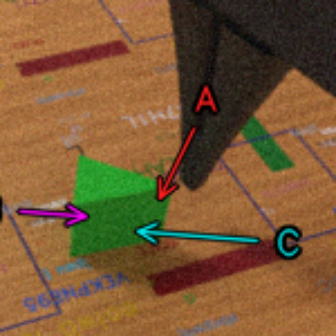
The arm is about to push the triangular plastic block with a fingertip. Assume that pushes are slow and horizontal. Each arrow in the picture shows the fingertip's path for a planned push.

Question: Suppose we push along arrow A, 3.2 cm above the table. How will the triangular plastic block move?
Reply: It slides, and turns clockwise by about 20° (seen from above).
